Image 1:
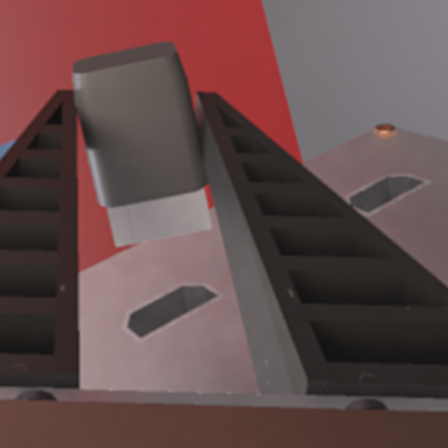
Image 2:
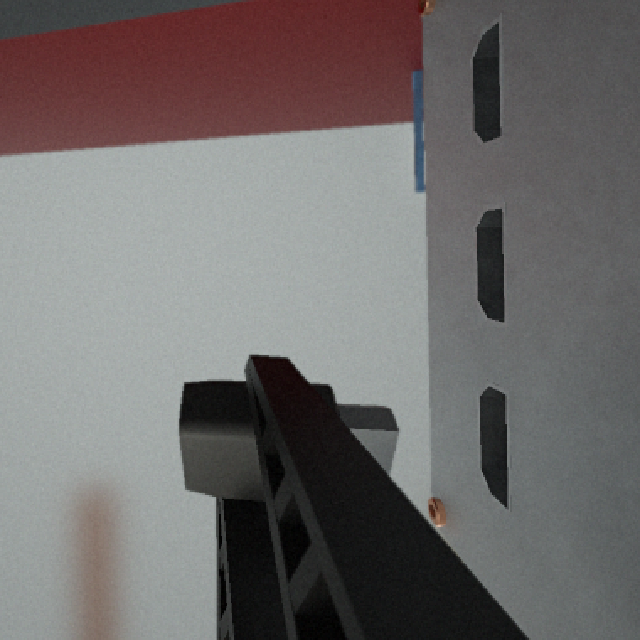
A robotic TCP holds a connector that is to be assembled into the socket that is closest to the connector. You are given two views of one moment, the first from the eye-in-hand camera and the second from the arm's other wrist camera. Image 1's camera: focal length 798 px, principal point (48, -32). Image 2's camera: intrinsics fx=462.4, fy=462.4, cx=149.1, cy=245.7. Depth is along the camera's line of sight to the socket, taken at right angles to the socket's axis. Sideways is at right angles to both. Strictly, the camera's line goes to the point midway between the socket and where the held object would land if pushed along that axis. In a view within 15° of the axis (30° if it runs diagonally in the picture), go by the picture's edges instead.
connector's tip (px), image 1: (162, 229)
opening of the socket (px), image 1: (168, 307)
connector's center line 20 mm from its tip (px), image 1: (141, 138)
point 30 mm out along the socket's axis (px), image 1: (141, 179)
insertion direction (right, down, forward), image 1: [0.21, 0.97, 0.15]
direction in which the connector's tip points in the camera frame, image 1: [0.23, 0.97, 0.12]
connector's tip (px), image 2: (385, 449)
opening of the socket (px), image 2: (493, 441)
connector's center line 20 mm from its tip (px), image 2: (274, 442)
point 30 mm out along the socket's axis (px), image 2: (326, 434)
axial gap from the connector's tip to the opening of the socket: 20.5 mm
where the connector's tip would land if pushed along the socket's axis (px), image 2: (508, 455)
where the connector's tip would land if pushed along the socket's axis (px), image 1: (180, 318)
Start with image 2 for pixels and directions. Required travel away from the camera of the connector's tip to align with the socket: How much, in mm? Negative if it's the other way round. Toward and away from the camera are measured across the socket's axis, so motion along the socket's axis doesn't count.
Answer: 4.4
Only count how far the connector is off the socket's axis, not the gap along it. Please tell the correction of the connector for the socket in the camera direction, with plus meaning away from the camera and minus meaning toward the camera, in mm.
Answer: +4.4 mm
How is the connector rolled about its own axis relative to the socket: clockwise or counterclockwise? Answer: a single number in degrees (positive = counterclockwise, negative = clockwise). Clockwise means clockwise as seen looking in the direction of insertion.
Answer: -30
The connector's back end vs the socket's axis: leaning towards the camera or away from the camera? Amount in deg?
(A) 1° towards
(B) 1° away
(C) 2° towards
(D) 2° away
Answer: D
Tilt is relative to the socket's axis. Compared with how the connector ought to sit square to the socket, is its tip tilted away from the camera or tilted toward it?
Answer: Toward it
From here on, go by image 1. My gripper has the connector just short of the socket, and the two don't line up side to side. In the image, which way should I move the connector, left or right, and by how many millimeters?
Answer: Left, 2.1 mm
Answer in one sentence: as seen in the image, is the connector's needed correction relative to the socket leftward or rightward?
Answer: Its needed correction is leftward.
